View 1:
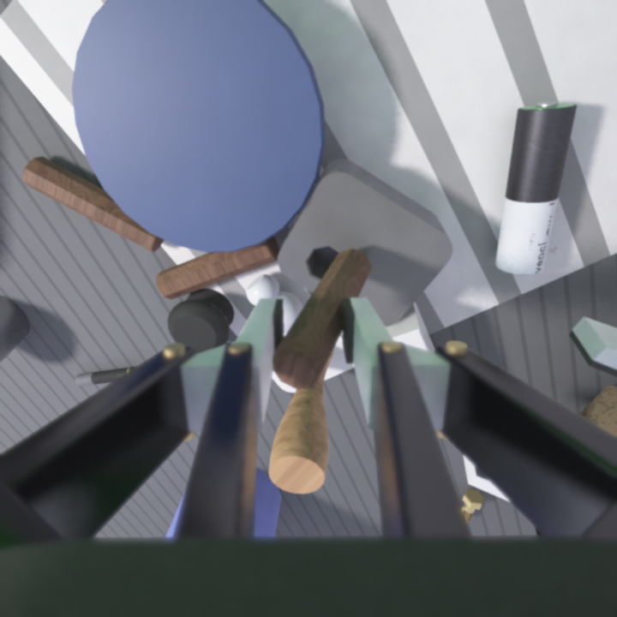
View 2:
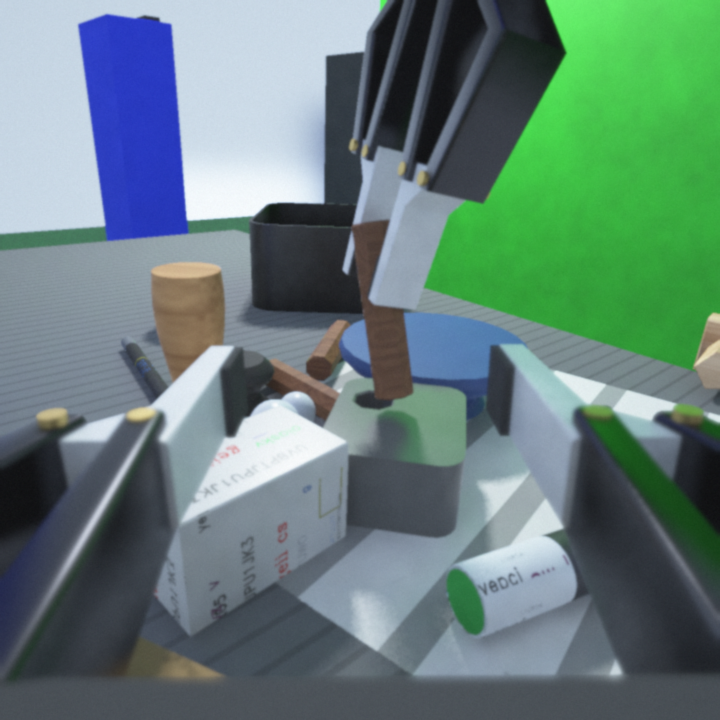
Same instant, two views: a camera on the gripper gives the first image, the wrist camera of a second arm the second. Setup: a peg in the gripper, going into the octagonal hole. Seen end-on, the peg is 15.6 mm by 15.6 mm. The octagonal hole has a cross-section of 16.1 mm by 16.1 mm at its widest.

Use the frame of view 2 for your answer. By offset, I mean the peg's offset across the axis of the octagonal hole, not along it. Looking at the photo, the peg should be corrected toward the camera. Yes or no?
No
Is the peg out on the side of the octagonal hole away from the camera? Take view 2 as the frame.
No
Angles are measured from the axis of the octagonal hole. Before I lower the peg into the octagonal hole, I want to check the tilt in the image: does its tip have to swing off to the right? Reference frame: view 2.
No
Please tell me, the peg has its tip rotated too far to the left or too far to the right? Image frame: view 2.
Too far to the right.
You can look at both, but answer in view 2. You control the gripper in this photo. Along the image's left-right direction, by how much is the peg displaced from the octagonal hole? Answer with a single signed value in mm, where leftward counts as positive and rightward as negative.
-8.4 mm
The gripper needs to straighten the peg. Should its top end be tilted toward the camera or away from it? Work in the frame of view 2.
toward
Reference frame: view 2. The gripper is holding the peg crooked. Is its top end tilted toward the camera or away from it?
away
